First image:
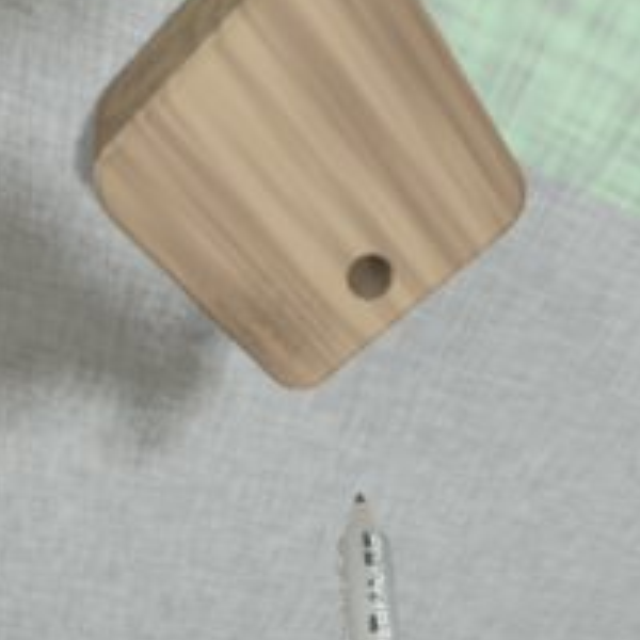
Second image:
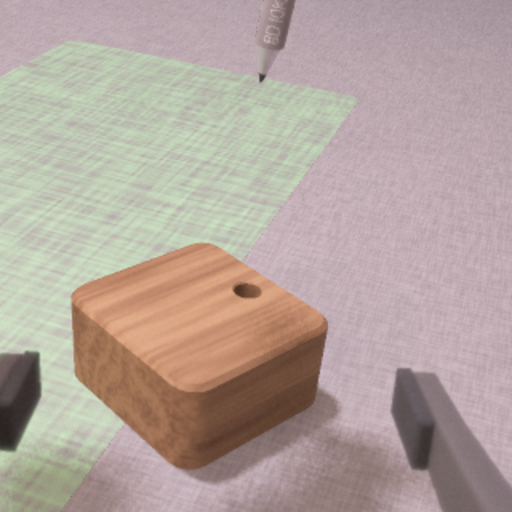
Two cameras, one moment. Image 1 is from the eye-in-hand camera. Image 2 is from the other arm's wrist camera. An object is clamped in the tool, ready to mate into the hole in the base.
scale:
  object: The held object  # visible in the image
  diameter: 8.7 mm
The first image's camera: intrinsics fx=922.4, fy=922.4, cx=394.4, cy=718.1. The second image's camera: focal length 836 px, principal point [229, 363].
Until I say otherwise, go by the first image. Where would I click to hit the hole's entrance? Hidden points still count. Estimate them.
[370, 279]

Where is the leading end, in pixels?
[359, 494]

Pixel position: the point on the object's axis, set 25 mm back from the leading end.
[369, 612]

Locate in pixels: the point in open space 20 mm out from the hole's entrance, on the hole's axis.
[386, 324]

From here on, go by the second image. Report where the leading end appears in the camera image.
[260, 82]

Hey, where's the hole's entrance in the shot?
[247, 289]

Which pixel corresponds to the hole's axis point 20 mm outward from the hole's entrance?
[252, 241]

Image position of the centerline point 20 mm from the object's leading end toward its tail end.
[276, 13]

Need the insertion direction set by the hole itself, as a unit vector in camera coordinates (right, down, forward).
[-0.07, 0.79, 0.61]

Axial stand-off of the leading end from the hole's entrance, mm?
81.8 mm

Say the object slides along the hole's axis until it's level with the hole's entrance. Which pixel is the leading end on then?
[237, 314]

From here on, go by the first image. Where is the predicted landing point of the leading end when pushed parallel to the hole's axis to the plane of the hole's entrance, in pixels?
[299, 262]

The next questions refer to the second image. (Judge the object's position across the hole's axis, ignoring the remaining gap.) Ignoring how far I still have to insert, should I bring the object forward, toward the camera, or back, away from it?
I should bring it back.

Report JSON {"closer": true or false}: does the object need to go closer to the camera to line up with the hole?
{"closer": false}

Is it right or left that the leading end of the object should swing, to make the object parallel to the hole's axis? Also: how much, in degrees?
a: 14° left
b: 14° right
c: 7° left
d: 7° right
d

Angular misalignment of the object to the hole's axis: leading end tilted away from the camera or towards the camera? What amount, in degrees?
away, 5°

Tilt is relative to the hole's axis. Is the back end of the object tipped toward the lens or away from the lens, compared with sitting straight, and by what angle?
Toward the lens, 5°

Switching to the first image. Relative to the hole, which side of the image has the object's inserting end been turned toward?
Right

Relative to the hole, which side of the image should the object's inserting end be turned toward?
Left

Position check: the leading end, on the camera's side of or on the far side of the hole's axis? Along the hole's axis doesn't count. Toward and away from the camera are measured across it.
camera's side
